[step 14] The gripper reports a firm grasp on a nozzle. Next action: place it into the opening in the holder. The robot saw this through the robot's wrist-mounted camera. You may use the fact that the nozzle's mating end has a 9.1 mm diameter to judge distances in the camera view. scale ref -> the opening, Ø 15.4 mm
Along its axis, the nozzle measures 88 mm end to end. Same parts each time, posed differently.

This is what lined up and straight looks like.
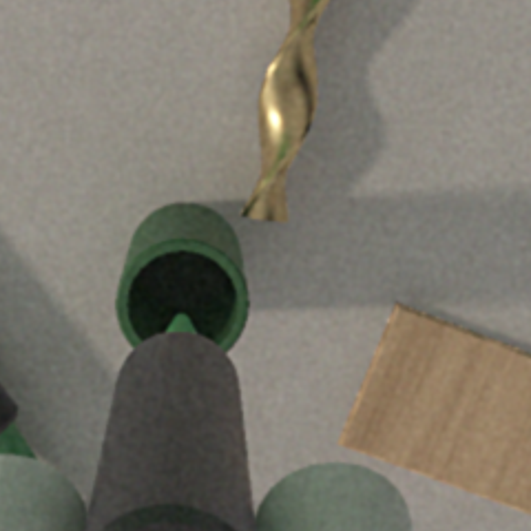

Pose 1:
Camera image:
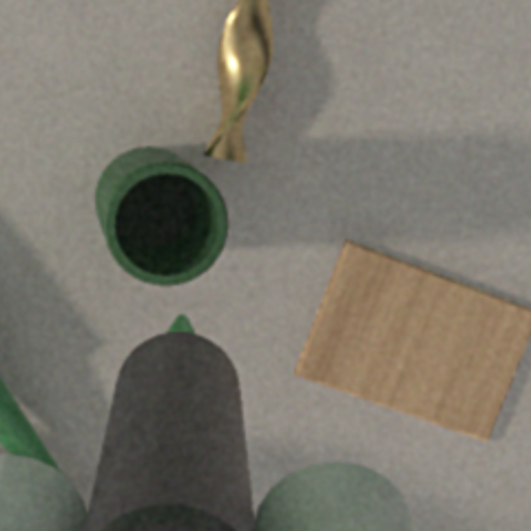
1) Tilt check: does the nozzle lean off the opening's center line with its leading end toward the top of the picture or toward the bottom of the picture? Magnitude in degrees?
2 degrees up
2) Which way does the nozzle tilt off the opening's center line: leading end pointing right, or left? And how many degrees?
6 degrees right
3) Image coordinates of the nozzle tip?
(181, 321)
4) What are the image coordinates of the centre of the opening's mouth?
(166, 224)
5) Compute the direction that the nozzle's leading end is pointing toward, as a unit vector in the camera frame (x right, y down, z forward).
[-0.07, -0.19, 0.98]

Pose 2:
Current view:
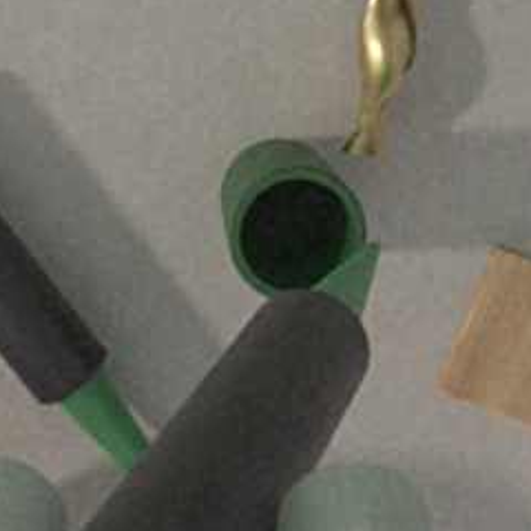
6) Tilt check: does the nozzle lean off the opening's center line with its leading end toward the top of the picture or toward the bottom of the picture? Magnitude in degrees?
8 degrees up
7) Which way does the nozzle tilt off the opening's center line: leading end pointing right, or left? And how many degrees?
19 degrees right
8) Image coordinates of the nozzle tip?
(374, 247)
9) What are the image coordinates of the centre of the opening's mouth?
(297, 236)
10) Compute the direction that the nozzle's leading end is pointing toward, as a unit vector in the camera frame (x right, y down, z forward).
[0.25, -0.32, 0.91]

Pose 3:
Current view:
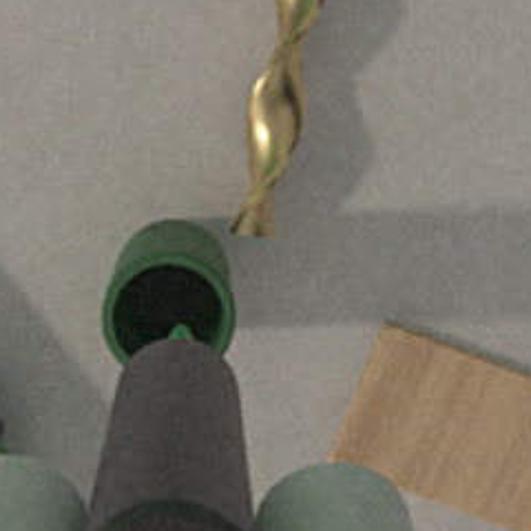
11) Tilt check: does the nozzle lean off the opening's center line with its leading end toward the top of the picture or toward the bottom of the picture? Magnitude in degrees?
0 degrees
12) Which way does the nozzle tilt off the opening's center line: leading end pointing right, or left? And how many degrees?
0 degrees
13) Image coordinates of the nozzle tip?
(181, 331)
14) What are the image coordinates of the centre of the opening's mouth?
(168, 318)
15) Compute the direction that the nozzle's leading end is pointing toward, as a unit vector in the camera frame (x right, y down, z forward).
[-0.07, -0.17, 0.98]

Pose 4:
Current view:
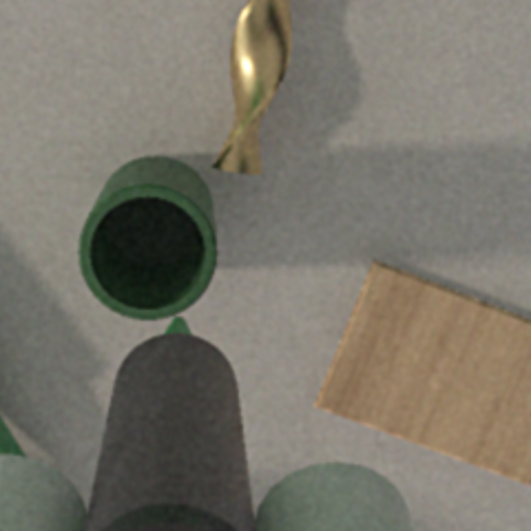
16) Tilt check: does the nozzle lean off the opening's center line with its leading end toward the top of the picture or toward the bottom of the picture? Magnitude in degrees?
0 degrees
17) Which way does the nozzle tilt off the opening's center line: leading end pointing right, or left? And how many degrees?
0 degrees
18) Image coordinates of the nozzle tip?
(178, 322)
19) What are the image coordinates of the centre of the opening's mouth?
(147, 253)
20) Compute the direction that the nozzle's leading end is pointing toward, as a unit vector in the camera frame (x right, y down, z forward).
[-0.07, -0.18, 0.98]

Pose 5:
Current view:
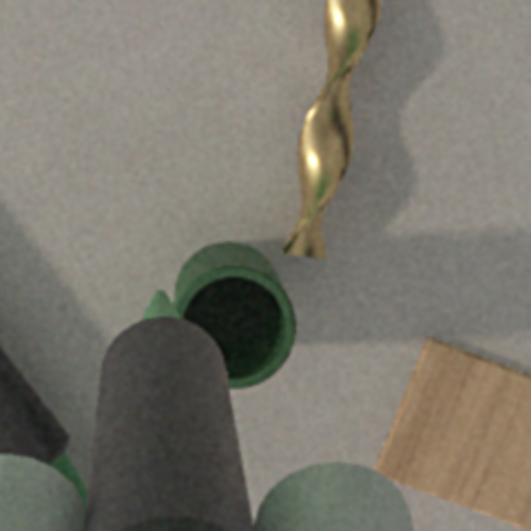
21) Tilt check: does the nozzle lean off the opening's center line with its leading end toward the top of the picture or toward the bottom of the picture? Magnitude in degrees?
7 degrees up
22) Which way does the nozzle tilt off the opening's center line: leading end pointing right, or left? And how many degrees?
2 degrees left
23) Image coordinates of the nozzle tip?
(160, 296)
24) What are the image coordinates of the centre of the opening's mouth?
(233, 328)
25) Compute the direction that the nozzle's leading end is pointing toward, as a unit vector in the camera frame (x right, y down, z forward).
[-0.10, -0.23, 0.97]

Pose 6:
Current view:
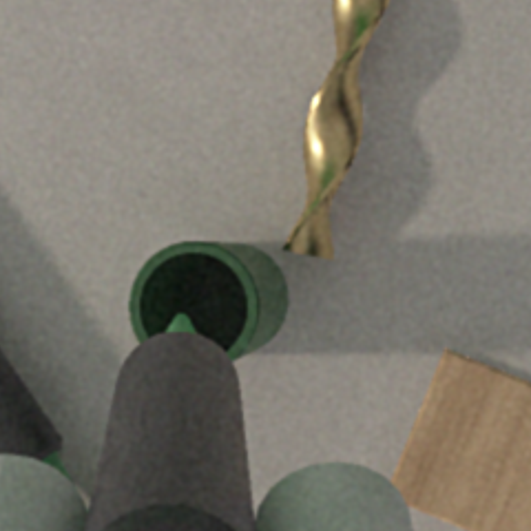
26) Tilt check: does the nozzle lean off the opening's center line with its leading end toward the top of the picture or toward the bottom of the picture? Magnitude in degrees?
10 degrees up
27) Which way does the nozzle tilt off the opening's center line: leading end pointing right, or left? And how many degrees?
10 degrees left
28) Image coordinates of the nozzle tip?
(181, 321)
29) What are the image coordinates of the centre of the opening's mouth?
(193, 307)
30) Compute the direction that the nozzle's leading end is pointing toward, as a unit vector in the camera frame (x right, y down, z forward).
[-0.07, -0.19, 0.98]
